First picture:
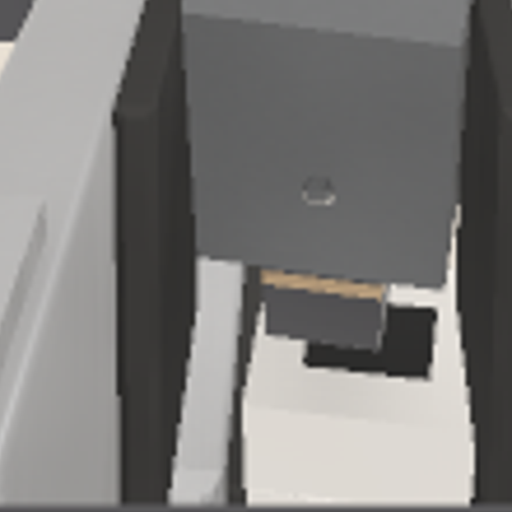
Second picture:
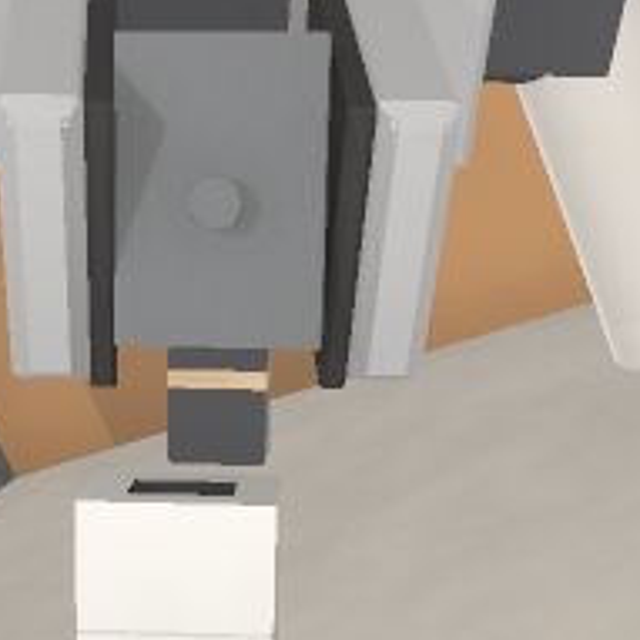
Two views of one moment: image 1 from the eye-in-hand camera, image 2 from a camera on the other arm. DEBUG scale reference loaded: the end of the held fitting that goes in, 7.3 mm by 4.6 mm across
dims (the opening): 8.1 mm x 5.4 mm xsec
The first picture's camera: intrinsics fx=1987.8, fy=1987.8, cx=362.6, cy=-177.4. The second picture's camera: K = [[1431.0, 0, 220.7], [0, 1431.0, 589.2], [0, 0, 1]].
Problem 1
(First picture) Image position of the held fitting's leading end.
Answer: (328, 314)
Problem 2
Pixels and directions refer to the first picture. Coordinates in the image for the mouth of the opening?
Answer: (370, 337)
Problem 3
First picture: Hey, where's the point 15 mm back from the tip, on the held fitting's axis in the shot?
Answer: (328, 164)
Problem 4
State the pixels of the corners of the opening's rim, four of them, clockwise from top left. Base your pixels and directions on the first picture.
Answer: (314, 294), (438, 308), (429, 380), (302, 365)
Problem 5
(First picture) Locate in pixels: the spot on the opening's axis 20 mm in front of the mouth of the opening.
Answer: (377, 134)
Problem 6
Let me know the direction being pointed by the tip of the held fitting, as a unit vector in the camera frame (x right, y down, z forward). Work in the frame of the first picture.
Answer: [-0.01, 0.75, 0.67]
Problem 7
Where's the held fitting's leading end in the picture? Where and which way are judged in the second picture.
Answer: (219, 460)
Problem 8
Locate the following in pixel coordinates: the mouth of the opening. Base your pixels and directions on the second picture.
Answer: (182, 487)
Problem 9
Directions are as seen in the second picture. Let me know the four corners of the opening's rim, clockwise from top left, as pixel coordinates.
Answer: (134, 479), (237, 482), (233, 495), (125, 493)
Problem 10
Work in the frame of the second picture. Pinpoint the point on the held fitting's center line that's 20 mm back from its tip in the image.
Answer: (223, 187)
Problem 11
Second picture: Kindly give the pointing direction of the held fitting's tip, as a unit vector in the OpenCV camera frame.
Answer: [-0.01, 0.97, 0.25]
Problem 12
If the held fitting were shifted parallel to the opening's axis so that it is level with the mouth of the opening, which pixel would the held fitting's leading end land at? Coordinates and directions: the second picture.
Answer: (218, 488)
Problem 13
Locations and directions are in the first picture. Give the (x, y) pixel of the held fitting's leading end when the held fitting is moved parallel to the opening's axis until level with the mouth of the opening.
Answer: (328, 334)
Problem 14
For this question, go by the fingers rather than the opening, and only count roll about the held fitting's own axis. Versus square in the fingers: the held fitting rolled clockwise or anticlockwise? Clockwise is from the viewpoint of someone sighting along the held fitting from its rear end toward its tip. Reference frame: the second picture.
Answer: clockwise
